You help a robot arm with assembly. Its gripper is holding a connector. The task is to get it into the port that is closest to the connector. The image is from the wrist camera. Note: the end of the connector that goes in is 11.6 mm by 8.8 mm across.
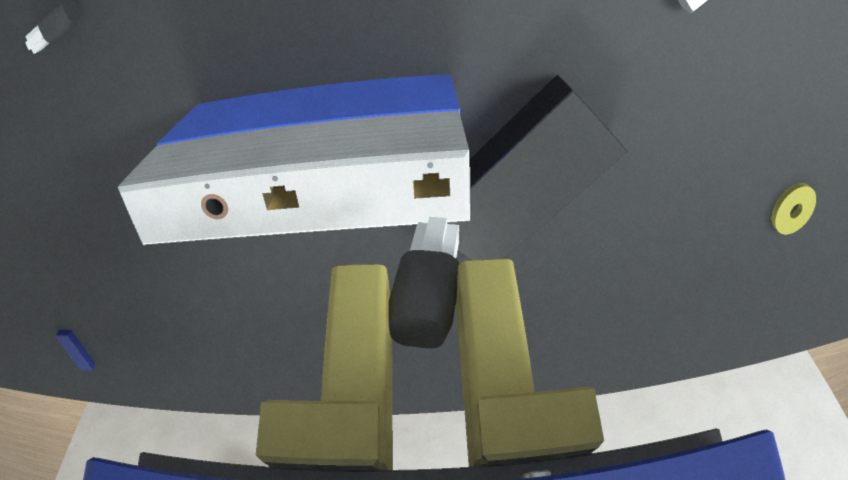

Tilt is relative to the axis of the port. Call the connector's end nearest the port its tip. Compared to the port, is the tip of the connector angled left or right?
Right.
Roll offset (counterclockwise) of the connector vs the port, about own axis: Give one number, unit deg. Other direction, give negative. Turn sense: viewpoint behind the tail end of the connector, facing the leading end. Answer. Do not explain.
-2
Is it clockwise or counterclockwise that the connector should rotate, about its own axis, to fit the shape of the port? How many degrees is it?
counterclockwise, 2°
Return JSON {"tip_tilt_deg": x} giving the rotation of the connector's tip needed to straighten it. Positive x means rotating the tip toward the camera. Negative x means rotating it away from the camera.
{"tip_tilt_deg": -4}
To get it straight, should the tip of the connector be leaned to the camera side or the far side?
Lean it 4° to the far side.
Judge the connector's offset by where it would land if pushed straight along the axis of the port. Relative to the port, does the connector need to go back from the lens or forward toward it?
Forward toward the lens, 1.4 mm.
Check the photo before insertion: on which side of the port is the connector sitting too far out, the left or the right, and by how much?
The right, 1.0 mm
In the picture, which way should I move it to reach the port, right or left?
left
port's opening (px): [431, 188]
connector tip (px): [438, 231]
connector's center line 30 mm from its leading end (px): [421, 312]
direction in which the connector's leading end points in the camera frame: [0.16, -0.65, 0.74]
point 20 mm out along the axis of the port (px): [434, 223]
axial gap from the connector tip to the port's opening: 22.3 mm
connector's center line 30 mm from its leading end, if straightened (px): [444, 306]
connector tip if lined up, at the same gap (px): [434, 228]
